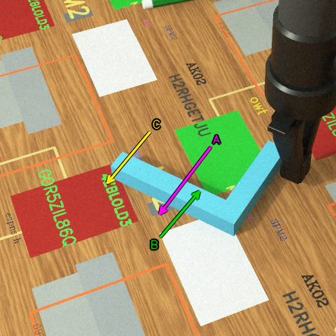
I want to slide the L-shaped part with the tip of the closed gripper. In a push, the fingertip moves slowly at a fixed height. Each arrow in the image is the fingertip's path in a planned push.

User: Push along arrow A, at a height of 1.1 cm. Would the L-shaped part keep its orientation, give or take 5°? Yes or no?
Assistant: No
